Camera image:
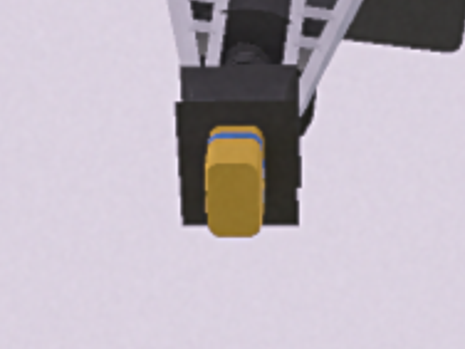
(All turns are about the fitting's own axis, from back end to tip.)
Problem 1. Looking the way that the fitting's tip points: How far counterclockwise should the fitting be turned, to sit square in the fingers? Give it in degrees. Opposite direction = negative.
+10

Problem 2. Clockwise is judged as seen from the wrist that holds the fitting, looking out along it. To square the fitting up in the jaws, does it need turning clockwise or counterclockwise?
Counterclockwise

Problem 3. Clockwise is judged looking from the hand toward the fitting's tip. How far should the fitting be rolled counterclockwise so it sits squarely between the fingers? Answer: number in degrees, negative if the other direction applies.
+10
